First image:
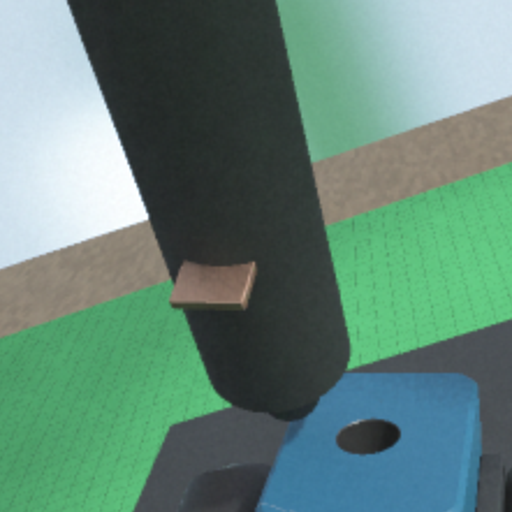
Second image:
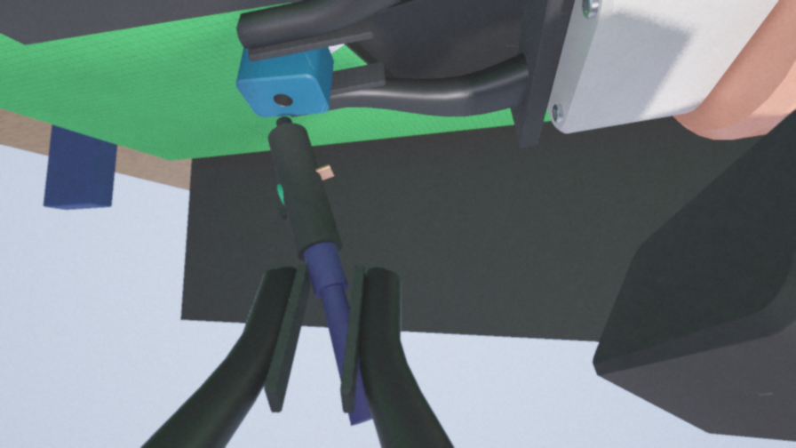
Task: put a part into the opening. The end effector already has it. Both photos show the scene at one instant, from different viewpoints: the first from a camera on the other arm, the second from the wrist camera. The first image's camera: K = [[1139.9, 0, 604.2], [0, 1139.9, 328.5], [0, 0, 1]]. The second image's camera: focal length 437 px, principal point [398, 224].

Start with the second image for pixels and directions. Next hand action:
Tilt the part's rear end 18 degrees left and 10 degrees away from the camera, pivoting on its tip. Shift the part 1.0 mm left and 6.1 mm toward the camera. Then guide it straight in.
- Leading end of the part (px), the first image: [292, 400]
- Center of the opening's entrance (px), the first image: [368, 436]
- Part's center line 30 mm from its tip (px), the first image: [198, 78]
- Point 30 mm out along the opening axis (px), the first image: [325, 42]
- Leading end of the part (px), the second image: [283, 121]
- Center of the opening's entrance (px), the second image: [283, 100]
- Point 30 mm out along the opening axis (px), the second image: [266, 207]
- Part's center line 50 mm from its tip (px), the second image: [332, 294]
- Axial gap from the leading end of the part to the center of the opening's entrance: 2.1 mm
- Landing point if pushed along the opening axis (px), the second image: [284, 115]
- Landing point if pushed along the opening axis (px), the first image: [295, 423]
